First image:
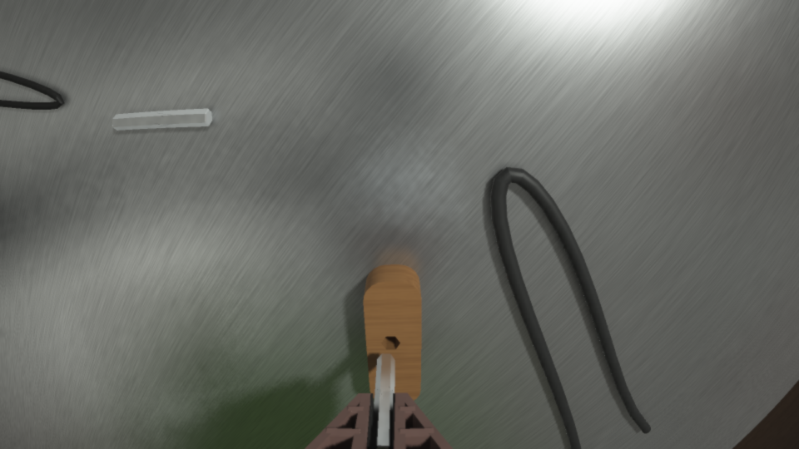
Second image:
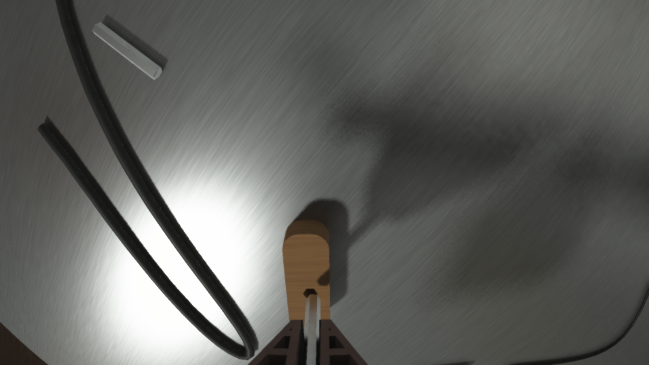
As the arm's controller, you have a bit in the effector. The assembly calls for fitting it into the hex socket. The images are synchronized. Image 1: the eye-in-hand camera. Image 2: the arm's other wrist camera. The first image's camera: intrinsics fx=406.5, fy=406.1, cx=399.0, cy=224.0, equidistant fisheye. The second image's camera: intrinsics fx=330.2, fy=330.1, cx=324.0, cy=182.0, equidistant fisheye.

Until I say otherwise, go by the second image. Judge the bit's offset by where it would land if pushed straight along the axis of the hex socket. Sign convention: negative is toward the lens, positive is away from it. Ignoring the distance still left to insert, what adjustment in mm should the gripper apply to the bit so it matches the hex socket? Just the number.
2.4

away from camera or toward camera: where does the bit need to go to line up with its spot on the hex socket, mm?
away from camera, 2.4 mm

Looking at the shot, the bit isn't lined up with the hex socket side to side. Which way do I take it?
Left

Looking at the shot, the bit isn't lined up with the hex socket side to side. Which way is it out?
Right

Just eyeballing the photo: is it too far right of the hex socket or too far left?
It's too far right.
